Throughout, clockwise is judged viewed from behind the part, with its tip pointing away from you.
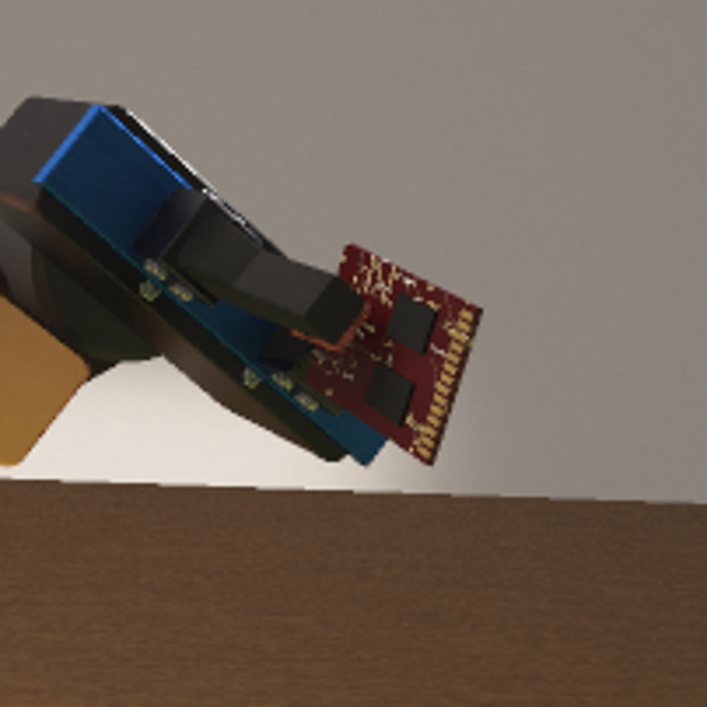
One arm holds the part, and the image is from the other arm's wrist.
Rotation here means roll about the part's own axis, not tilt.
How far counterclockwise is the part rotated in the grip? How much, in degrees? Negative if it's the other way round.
-28
